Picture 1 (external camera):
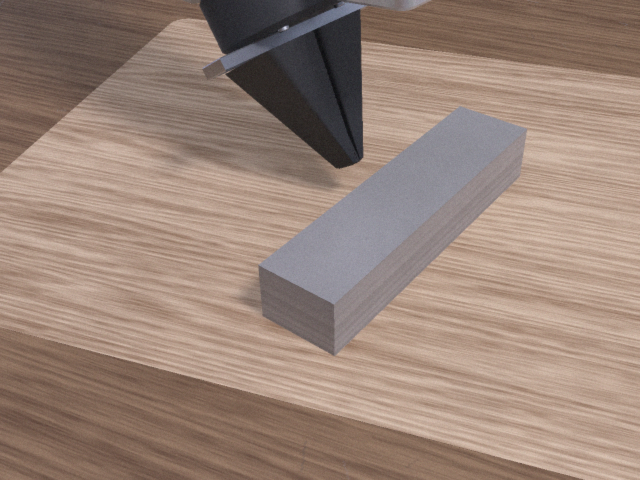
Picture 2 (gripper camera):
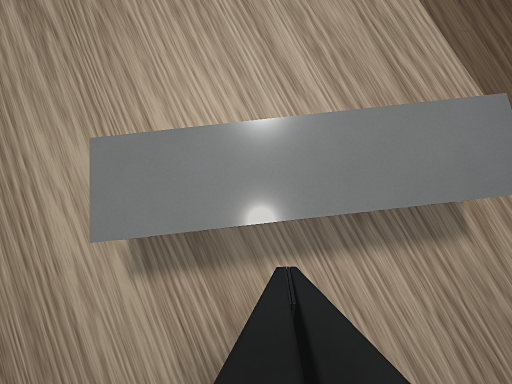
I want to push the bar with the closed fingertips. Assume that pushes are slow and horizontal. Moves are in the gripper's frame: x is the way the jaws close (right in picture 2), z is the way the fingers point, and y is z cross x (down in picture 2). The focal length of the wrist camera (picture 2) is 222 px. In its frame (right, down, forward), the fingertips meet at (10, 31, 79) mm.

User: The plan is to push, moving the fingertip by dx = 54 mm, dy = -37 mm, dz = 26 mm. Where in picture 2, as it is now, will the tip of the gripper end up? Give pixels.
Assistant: (422, 157)

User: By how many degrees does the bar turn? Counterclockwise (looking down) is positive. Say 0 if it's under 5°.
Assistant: 15
